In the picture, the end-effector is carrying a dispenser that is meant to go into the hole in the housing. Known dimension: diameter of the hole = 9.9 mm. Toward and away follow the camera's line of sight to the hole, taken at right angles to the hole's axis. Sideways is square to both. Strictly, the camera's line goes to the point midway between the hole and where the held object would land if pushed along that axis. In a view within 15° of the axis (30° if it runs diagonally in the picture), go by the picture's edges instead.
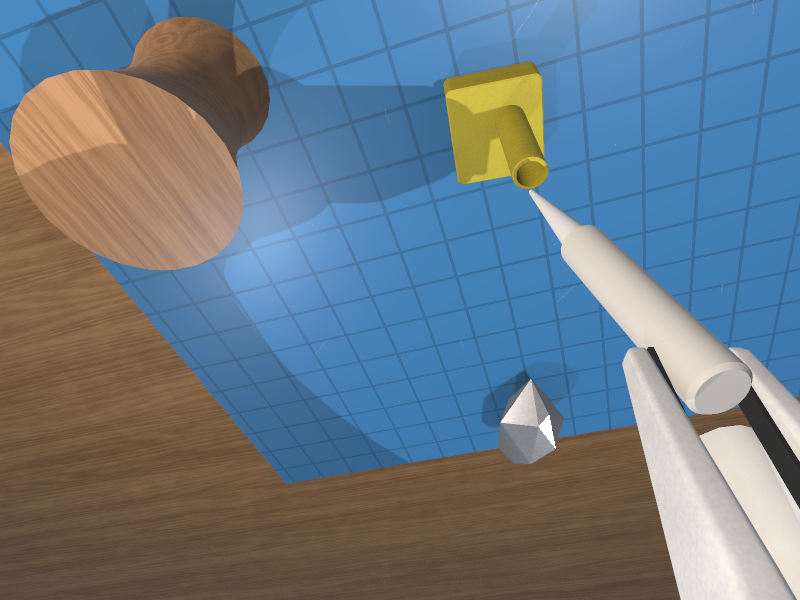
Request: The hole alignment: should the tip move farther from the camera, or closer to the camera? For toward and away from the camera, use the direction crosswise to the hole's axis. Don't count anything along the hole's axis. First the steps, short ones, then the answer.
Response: Tip at [531, 191], hole at [530, 173]
Gap along the axis ≈ 4.1 mm
Pushed straight in, it lands at [529, 186]
Its miss has a component of 10.6 px farther from the camera
Scale that way ≈ 2.43 px/mm
Offset = 10.6 / 2.43 = 4.4 mm
Final answer: Closer
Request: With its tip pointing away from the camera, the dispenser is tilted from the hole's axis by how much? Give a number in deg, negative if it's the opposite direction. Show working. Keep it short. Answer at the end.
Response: Tip at [531, 191]
50 mm back along its center line: [591, 255]
If it were straight, that would be at [563, 281]
The difference has a component of 12.5 px closer to the camera
At about 2.71 px/mm, that's 12.5 / 2.71 = 4.6 mm
Its back end leans asin(4.6 / 50) = 5° that way, so its tip points farther from the camera
Final answer: 5
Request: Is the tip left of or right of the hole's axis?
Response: Left
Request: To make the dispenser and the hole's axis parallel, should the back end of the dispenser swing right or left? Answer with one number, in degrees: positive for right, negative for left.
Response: -11
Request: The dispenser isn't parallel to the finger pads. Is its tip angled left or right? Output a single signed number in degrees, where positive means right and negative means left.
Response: -7
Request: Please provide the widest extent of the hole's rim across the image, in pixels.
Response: 30 px
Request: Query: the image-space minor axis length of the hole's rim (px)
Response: 24 px
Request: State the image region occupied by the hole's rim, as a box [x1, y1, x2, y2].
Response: [516, 161, 544, 186]
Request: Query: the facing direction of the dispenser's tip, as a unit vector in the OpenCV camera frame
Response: [-0.13, -0.52, 0.85]
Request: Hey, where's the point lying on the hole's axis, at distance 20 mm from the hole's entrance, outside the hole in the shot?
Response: [541, 203]
